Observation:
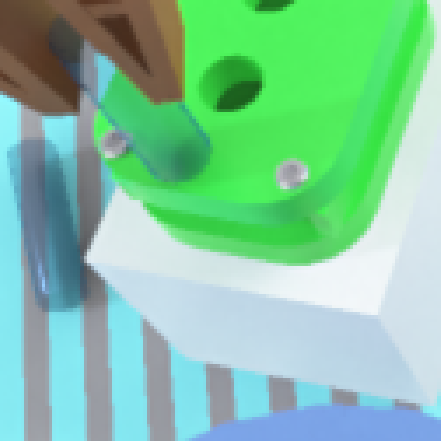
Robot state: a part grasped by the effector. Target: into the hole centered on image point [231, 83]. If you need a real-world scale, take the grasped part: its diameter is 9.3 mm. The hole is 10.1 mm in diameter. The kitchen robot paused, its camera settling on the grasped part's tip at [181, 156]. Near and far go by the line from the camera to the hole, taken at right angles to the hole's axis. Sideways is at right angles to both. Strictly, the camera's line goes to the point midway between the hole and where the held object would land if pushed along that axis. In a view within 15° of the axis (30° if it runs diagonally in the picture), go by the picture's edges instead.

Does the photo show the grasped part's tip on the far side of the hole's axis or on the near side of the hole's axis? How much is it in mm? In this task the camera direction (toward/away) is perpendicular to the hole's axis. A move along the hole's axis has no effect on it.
Near side, 7.5 mm
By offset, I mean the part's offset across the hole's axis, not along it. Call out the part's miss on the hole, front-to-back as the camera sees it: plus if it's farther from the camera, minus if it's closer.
-7.5 mm
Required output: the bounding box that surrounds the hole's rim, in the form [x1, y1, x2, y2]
[198, 54, 264, 112]
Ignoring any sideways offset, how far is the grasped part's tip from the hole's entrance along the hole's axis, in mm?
1.5 mm
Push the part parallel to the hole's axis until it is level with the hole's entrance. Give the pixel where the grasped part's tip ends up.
[185, 161]
